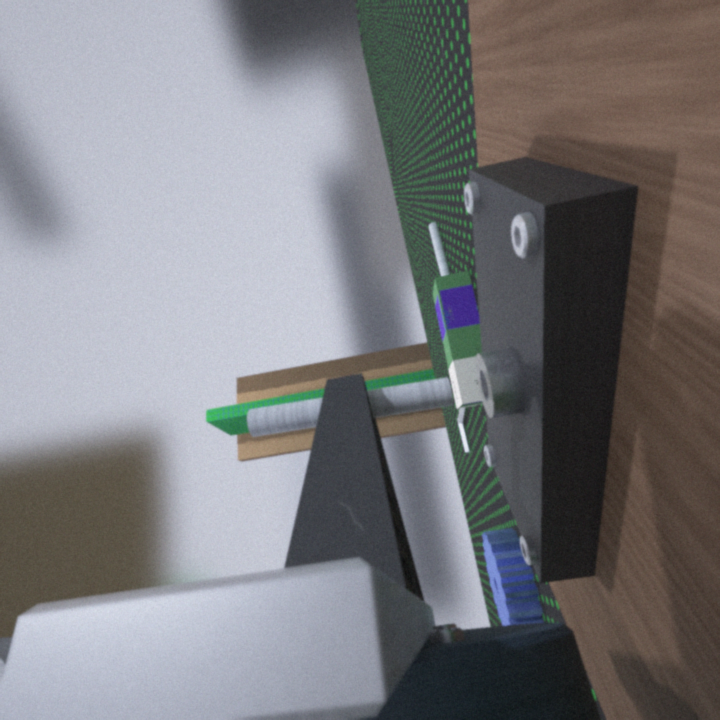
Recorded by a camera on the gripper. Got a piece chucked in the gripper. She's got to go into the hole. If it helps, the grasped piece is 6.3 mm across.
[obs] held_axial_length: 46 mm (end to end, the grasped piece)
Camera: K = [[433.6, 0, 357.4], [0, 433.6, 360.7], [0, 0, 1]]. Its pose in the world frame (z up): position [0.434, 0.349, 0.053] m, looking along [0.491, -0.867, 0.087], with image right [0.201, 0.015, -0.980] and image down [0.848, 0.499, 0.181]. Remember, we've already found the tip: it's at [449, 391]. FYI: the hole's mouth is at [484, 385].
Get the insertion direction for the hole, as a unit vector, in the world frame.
[0.00, 0.00, -1.00]

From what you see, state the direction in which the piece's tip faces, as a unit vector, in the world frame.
[0.02, 0.00, -1.00]

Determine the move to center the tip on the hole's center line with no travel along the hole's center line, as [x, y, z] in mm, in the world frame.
[0.1, 0.0, 0.0]

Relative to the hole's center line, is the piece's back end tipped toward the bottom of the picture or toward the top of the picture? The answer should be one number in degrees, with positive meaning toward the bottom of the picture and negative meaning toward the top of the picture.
-1
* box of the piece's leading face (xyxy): [446, 377, 452, 405]
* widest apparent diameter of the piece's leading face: 28 px
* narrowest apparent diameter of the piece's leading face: 3 px
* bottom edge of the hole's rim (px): [487, 401]
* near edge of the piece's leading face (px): [451, 391]
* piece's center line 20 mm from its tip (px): [361, 405]
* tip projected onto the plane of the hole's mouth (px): [484, 385]
